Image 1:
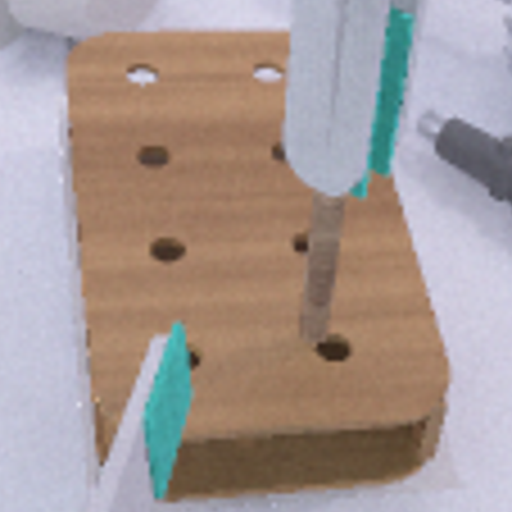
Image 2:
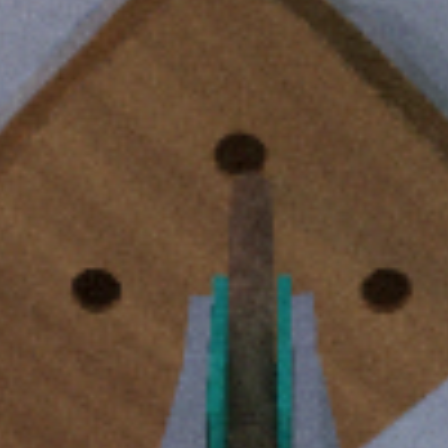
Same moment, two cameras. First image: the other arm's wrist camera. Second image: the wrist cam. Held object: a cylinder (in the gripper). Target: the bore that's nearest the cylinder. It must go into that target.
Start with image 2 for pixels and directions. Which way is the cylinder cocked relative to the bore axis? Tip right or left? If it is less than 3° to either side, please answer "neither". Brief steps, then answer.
Tip at (250,190)
50 mm back along its center line: (252,412)
If it were straight, that would be at (244,414)
The difference has a component of 7.4 px right
At about 10.45 px/mm, that's 7.4 / 10.45 = 0.7 mm
Its tail end leans asin(0.7 / 50) = 1° that way, so its tip points left
So: neither
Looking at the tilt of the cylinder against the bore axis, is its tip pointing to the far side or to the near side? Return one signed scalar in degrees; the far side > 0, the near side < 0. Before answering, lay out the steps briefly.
If it were straight, the cylinder would be seen about 25° from end-on
It's seen about 25° from end-on
Its tail end leans 25 - 25 = 0°
So: 0
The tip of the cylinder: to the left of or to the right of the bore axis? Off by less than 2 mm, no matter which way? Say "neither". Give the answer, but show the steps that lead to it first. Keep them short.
Tip at (250,190), bore at (240,156)
Gap along the axis ≈ 1.6 mm
Pushed straight in, it lands at (251,184)
Its miss has a component of 12.0 px right
Scale that way ≈ 8.48 px/mm
Offset = 12.0 / 8.48 = 1.4 mm
So: neither
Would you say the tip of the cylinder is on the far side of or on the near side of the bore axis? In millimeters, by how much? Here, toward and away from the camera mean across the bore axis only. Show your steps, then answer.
Image 2: tip at (250,190), bore at (240,156)
Image 1: tip at (312,334), bore at (333,347)
Let g be the gap along the axis, d the offset away from image 2's camera, and s the offset to the right in image 2
s ≈ 1.4 mm
In image 2 it looks 3.9 mm out along the axis: 0.41 g + 0.91 d - 0.01 s = 3.9
In image 1 it looks 1.5 mm out along the axis: 0.7 g + 0.37 d - 0.62 s = 1.5
Solving: g = 1.5 mm, d = 3.6 mm
So: 3.6 mm to the far side
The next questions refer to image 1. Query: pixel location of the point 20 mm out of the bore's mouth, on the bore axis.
(346,257)
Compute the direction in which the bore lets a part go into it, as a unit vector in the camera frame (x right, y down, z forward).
[-0.10, 0.62, 0.78]
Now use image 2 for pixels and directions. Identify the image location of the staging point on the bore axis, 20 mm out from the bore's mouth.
(236,233)
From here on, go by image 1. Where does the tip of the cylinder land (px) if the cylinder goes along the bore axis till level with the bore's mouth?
(311,341)
